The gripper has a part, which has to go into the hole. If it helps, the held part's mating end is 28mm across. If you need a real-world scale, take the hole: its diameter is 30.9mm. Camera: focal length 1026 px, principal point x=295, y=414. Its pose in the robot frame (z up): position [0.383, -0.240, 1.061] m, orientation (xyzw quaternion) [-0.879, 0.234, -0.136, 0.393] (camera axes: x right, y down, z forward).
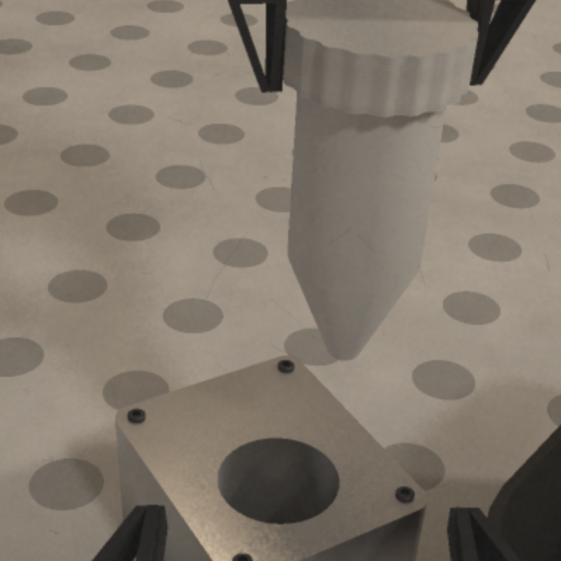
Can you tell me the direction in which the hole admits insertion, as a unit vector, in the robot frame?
[0.00, 0.00, -1.00]

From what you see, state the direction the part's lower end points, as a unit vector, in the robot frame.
[0.00, 0.00, -1.00]

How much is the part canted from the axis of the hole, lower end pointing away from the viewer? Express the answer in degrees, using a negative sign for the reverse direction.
0

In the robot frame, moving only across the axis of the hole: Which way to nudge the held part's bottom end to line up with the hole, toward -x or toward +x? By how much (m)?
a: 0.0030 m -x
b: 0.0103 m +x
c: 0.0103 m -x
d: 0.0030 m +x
c

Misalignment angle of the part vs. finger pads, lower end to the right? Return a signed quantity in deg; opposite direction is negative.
0

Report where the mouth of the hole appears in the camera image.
x=278, y=479

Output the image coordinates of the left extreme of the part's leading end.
x=328, y=349

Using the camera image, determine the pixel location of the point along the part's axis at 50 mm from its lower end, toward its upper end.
x=366, y=144

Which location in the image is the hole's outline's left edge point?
x=217, y=473

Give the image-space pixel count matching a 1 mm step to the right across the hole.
4.0

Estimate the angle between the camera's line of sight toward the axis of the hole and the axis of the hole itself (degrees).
46°

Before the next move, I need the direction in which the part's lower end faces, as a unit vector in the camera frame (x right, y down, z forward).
[-0.06, 0.75, 0.65]

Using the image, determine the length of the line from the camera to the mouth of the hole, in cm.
25.9 cm

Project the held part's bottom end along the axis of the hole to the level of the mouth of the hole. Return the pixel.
x=329, y=484

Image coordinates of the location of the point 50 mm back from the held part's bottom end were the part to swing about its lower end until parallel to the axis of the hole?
x=365, y=144

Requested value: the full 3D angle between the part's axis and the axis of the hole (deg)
0°
